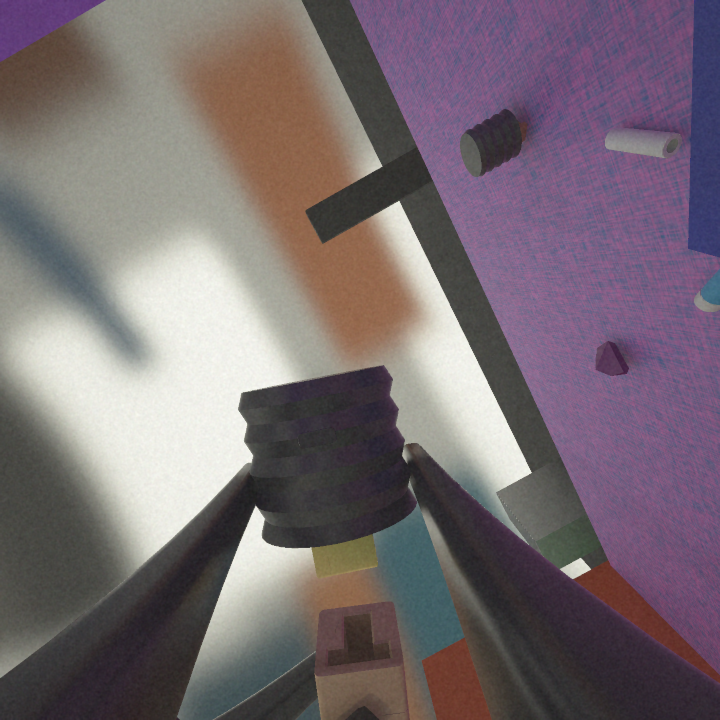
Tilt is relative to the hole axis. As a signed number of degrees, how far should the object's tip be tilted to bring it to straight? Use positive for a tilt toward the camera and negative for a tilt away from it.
-9°

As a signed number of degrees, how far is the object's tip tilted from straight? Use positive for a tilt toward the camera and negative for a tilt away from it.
+9°

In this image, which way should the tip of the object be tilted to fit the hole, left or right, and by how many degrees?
Left, 4 degrees
